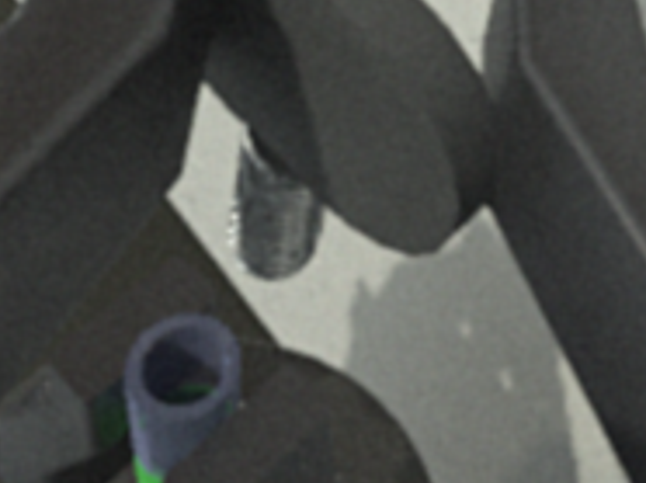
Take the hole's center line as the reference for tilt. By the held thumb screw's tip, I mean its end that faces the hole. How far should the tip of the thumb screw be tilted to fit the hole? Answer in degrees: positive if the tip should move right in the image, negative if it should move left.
+3°
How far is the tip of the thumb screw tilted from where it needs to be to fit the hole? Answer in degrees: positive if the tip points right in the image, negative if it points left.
-3°
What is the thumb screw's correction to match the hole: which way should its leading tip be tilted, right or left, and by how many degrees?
Right, 3 degrees
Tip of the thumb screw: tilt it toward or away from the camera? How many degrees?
Toward, 9°
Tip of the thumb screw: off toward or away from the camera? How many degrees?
Away, 9°
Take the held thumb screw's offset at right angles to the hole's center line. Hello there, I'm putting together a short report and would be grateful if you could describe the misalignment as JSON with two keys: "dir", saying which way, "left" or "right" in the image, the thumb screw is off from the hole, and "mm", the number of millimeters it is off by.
{"dir": "right", "mm": 10.5}
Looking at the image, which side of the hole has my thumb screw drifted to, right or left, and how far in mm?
Right, 10.5 mm
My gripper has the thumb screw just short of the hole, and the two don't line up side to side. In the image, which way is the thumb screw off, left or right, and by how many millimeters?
Right, 10.5 mm
